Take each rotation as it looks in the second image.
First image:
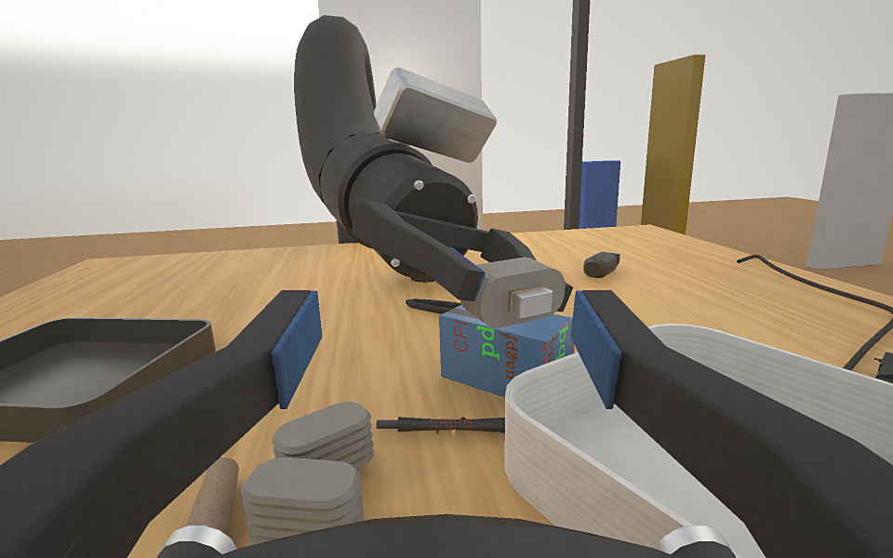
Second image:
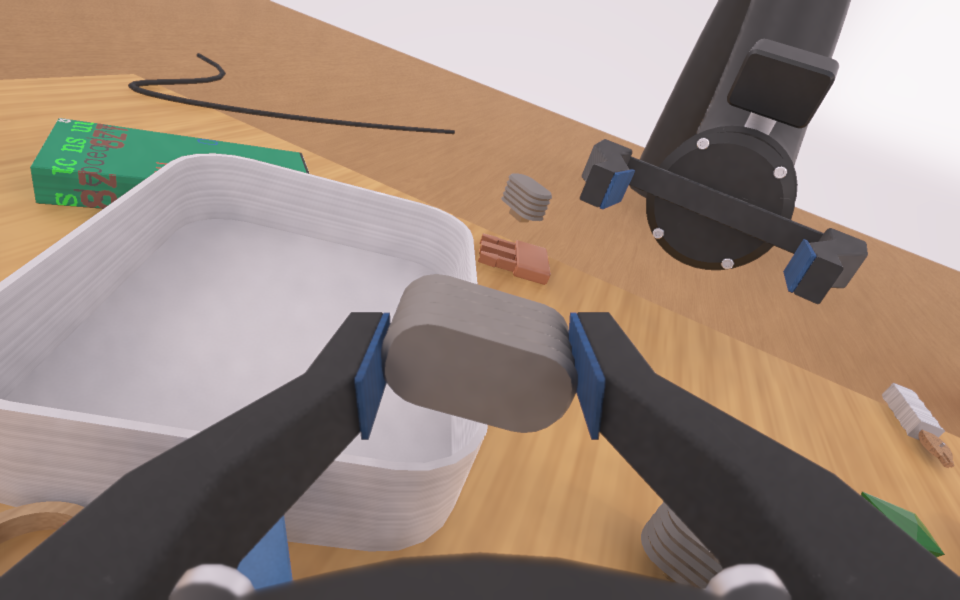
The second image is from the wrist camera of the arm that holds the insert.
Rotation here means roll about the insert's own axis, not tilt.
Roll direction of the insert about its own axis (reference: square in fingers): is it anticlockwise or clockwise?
clockwise

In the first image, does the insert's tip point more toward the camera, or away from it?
toward
